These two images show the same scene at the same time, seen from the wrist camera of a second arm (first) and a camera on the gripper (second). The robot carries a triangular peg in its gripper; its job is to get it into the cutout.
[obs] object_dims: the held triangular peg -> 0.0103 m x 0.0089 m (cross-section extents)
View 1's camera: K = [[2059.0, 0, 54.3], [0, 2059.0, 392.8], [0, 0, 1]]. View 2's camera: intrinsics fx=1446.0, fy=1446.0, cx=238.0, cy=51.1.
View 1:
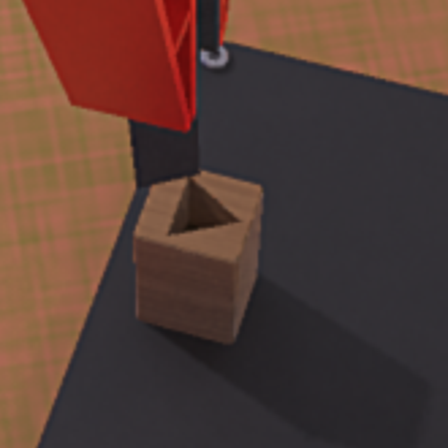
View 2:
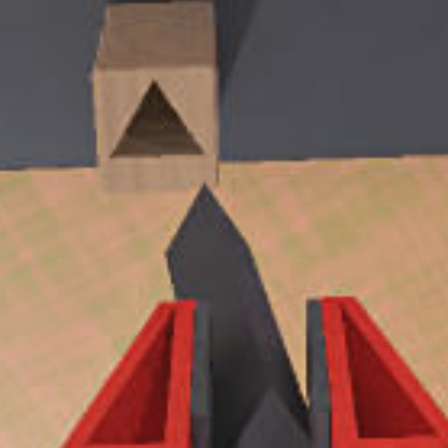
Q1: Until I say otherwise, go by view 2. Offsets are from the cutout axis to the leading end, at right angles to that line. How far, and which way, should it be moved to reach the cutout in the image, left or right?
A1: 6.8 mm left
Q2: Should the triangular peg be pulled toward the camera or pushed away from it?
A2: pulled
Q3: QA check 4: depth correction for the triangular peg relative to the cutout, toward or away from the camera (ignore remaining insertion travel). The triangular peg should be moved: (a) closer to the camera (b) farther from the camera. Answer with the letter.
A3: a
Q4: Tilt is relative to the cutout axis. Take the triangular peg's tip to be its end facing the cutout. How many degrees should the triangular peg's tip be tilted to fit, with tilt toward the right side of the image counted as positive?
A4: 8°
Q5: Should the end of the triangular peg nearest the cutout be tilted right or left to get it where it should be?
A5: right
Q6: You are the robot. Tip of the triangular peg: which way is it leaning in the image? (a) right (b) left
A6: b
